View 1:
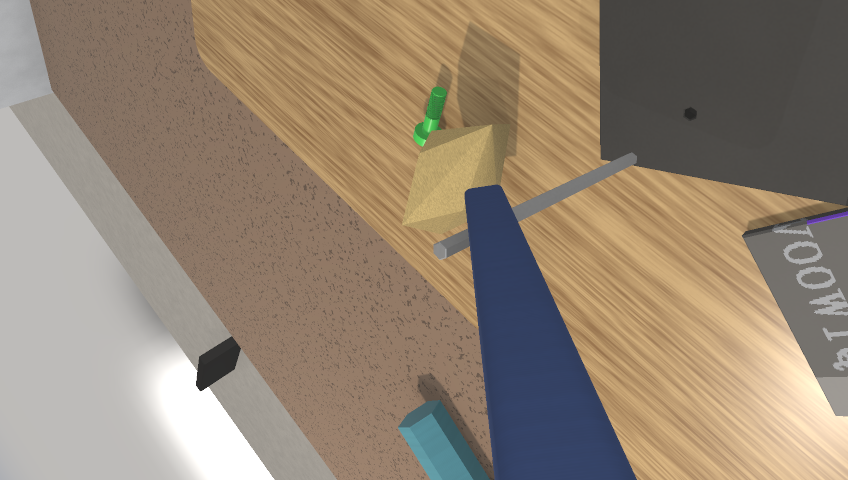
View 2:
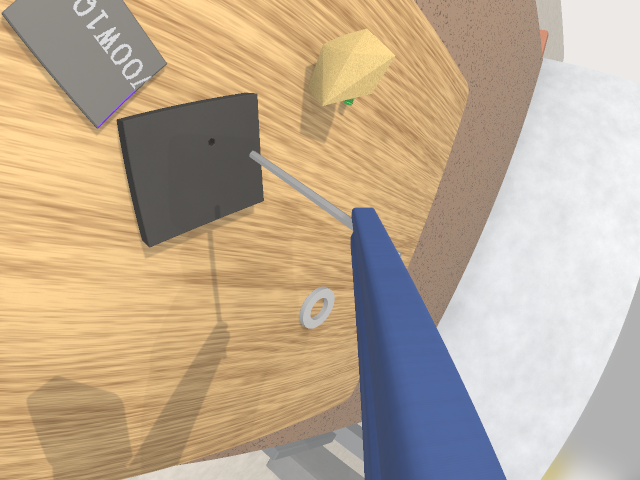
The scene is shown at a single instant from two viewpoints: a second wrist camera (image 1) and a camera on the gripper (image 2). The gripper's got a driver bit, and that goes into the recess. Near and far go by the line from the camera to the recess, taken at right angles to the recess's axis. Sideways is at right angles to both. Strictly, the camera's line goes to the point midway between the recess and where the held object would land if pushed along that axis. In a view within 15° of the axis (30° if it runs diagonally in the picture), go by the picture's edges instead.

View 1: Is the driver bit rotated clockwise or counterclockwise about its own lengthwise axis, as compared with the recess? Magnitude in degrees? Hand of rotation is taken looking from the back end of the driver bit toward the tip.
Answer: 0.0 degrees
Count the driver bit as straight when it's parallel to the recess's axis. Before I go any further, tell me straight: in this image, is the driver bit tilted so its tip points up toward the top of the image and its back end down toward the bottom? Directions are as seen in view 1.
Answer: No
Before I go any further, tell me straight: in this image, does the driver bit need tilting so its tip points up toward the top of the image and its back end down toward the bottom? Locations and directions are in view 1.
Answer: Yes
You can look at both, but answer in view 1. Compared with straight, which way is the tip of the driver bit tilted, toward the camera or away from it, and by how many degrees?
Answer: Away from the camera, 10.1°
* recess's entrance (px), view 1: (690, 113)
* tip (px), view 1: (631, 158)
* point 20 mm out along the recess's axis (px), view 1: (652, 142)
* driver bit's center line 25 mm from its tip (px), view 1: (578, 184)
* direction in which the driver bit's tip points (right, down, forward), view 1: [0.67, -0.30, 0.68]
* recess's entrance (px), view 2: (211, 142)
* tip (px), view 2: (252, 154)
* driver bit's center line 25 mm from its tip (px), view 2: (294, 183)
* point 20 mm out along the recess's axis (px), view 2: (237, 149)
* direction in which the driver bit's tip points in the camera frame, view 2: [-0.67, -0.53, 0.52]
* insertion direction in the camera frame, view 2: [-0.72, -0.35, 0.60]
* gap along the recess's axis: 30.1 mm
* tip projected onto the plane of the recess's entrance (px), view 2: (211, 142)
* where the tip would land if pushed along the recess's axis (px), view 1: (689, 114)
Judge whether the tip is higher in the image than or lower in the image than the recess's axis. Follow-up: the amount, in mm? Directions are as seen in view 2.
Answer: 0.1 mm higher
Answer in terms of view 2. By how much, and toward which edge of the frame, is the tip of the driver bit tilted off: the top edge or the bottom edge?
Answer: 11.3° toward the top edge
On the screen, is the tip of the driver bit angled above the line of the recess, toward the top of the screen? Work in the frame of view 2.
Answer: Yes
